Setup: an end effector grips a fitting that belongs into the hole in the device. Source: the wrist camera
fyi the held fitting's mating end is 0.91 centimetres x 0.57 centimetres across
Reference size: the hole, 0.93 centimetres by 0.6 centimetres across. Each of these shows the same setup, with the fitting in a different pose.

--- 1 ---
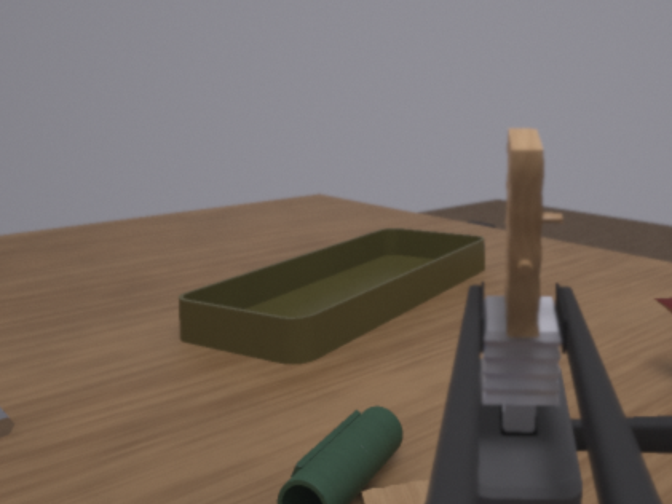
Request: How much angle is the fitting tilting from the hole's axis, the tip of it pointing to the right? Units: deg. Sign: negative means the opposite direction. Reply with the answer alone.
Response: 0
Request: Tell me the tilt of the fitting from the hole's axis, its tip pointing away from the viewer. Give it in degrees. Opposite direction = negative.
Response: 0
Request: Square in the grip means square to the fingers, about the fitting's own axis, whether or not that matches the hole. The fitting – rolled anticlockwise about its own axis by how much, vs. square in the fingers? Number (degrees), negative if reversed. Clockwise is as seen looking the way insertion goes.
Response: 0
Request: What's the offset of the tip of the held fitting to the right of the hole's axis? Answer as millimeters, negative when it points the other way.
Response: 0.0
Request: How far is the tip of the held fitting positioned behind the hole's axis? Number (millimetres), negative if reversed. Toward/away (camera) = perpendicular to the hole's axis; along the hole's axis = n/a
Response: 0.0
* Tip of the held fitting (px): (518,418)
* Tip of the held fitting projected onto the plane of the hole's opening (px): (518,419)
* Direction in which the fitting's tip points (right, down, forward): [-0.01, 0.98, 0.21]

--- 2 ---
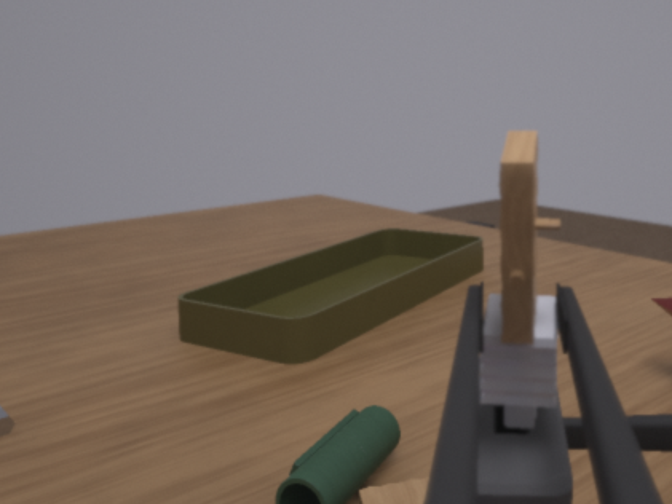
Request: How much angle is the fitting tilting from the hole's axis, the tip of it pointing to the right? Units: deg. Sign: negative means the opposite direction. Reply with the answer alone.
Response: 1
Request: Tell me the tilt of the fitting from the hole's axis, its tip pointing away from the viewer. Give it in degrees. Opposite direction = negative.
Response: 6
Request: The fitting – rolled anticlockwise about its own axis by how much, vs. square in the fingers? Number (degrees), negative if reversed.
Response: -6
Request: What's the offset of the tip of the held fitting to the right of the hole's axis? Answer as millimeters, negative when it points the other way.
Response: 1.9
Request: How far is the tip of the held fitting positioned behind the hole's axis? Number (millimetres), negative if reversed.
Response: 0.2
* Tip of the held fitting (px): (520,413)
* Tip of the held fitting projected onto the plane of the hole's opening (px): (520,417)
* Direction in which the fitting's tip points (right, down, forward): [0.02, 0.95, 0.30]

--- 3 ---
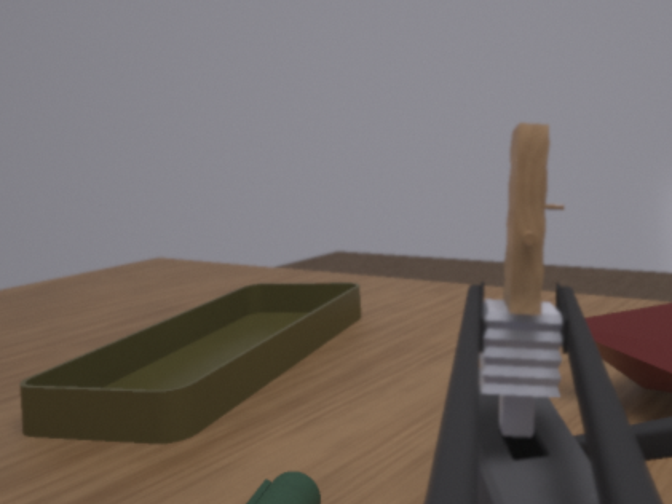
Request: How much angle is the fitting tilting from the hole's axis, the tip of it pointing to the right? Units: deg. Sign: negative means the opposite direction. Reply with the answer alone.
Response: -3
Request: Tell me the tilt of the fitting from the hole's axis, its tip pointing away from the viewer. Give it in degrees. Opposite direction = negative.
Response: -14
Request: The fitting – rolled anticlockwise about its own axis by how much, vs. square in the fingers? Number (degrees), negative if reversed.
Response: 2
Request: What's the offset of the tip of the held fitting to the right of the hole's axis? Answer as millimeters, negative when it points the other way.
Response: -1.5
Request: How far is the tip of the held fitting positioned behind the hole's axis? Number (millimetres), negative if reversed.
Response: -0.5
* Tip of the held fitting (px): (515,428)
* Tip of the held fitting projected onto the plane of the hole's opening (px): (515,443)
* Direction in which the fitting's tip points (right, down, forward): [-0.05, 0.99, -0.10]

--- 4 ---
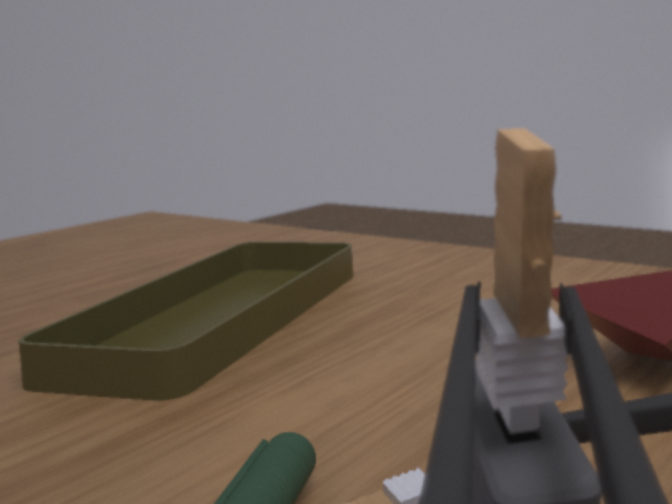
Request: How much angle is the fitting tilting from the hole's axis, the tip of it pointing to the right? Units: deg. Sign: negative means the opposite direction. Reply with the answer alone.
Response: 0
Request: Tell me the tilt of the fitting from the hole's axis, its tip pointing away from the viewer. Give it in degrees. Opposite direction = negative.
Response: 0
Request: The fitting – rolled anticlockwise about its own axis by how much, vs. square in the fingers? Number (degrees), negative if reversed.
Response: 14
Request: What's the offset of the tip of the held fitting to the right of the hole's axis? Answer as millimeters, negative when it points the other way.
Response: 0.0
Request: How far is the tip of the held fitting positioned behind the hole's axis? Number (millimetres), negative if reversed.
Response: 0.0
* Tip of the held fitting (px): (517,418)
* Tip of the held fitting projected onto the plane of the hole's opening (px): (517,425)
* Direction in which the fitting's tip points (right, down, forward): [-0.01, 0.98, 0.21]

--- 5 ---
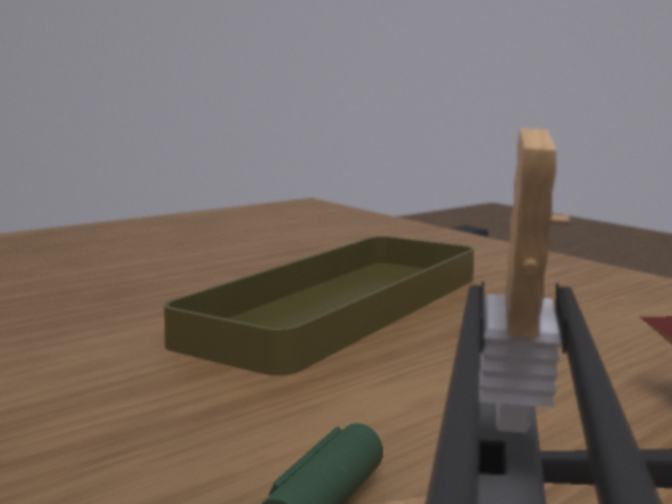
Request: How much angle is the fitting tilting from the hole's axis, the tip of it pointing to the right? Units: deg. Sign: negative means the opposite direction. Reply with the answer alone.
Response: -2
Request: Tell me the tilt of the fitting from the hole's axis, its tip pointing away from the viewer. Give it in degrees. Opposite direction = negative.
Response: 0
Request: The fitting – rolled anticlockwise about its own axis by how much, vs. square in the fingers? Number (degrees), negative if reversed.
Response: 0
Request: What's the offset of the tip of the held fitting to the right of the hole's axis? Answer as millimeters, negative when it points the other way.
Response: 4.2
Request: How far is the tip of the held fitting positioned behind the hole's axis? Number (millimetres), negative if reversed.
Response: 1.6
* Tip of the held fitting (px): (511,418)
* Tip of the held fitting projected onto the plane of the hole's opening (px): (510,452)
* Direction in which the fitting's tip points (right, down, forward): [-0.07, 0.98, 0.20]

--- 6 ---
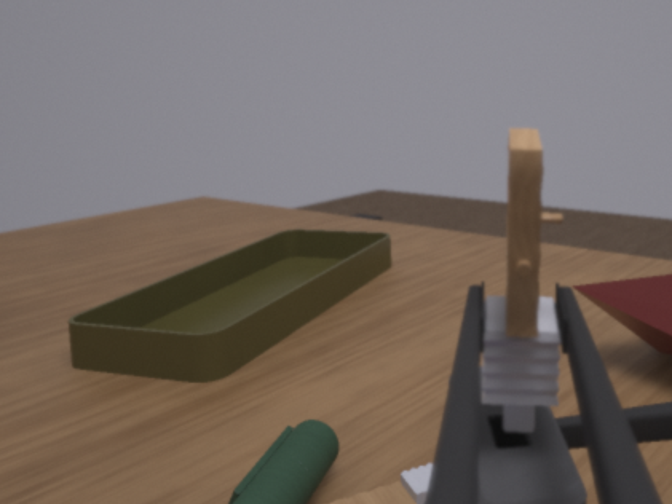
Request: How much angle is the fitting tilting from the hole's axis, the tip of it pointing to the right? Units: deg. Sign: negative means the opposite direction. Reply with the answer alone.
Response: 0
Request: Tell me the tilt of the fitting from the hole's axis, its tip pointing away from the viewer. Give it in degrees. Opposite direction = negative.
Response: -1
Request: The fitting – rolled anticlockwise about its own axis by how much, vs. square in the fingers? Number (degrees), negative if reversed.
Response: -1
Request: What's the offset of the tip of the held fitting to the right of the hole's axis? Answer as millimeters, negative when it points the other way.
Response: 1.8
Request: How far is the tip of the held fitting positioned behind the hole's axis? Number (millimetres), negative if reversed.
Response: 0.4
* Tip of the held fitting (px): (518,418)
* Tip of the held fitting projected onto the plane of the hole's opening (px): (518,429)
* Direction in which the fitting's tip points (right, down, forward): [-0.01, 0.98, 0.20]

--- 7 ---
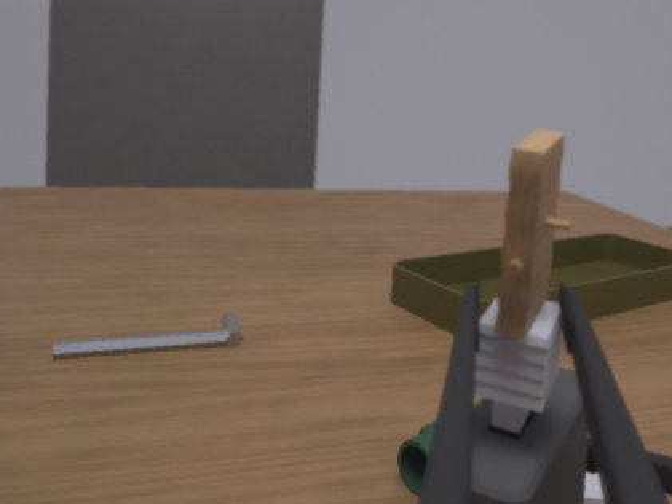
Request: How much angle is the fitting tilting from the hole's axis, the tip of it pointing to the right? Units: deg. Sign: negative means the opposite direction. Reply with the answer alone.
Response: -3
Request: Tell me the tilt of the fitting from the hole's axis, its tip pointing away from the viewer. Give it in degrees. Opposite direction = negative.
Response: 0
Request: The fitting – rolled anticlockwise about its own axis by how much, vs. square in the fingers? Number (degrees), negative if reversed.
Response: -17
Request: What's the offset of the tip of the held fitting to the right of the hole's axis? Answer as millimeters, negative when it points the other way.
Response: 0.0
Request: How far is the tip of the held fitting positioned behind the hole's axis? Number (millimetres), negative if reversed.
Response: -2.3
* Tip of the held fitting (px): (511,417)
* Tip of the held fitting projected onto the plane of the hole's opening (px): (511,427)
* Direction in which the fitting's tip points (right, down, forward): [-0.08, 0.97, 0.22]

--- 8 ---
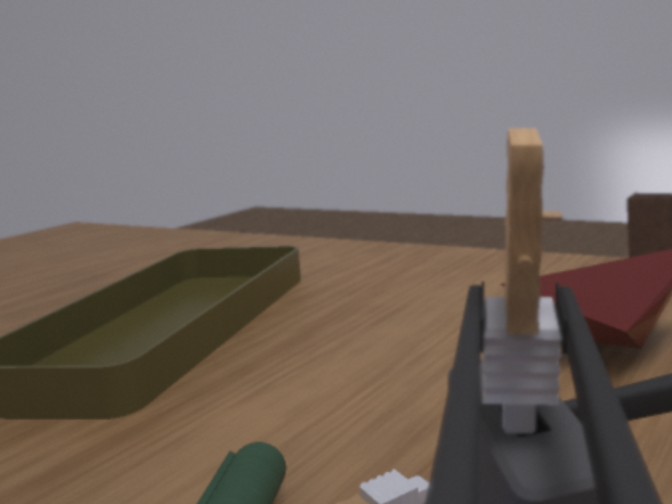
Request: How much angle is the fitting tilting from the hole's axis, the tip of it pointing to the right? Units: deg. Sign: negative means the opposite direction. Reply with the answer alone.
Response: 0
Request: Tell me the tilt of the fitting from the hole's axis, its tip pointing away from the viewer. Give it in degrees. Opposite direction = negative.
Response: -2
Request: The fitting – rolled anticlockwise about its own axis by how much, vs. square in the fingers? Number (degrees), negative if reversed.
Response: 0
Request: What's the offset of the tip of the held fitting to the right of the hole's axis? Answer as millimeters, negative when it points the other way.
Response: -1.3
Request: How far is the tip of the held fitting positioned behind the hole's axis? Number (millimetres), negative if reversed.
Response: -1.3
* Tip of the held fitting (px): (518,420)
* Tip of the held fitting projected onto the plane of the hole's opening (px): (518,422)
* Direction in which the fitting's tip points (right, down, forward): [-0.01, 0.99, 0.17]
